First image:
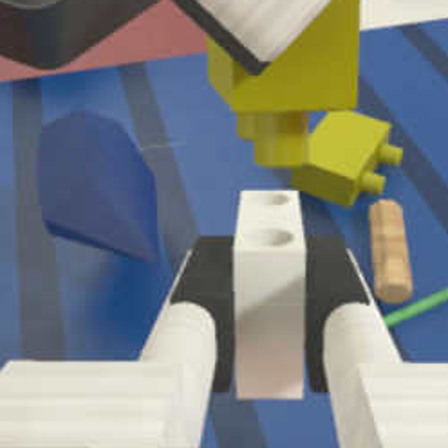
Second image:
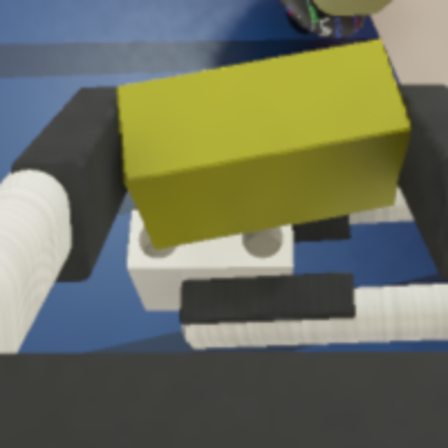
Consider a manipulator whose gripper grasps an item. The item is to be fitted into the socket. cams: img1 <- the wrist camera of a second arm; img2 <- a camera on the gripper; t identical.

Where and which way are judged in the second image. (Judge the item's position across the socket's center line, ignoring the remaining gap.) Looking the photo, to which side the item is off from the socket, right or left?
Right

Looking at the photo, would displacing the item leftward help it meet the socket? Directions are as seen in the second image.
Yes

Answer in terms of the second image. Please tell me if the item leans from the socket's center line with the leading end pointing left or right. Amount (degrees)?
Right, 2°

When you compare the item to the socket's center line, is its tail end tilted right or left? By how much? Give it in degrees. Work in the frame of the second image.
Left, 2°

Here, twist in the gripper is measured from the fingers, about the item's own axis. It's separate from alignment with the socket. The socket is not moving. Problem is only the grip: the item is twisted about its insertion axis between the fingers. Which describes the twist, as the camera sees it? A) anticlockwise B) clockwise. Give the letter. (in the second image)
A

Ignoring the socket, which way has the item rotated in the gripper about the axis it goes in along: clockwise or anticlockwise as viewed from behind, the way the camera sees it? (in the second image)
anticlockwise

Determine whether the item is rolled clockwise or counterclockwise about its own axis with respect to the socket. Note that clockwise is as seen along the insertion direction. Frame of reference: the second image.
Counterclockwise

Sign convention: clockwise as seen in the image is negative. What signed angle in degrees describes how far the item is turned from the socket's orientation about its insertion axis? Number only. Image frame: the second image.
10

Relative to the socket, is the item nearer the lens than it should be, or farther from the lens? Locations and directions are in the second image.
Nearer

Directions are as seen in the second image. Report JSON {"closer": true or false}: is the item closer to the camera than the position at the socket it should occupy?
{"closer": true}
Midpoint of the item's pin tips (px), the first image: (269, 149)
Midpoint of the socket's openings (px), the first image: (269, 216)
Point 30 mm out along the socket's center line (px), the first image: (269, 69)
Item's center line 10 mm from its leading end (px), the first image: (268, 92)
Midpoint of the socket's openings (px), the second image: (210, 238)
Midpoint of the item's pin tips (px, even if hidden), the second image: (268, 206)
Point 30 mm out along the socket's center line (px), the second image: (201, 178)
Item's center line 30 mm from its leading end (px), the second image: (261, 134)
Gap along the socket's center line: 17 mm
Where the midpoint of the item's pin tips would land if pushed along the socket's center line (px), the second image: (268, 238)
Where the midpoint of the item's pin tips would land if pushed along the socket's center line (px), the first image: (269, 239)

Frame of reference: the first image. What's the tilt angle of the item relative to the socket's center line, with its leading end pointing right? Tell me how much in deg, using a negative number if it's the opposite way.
0
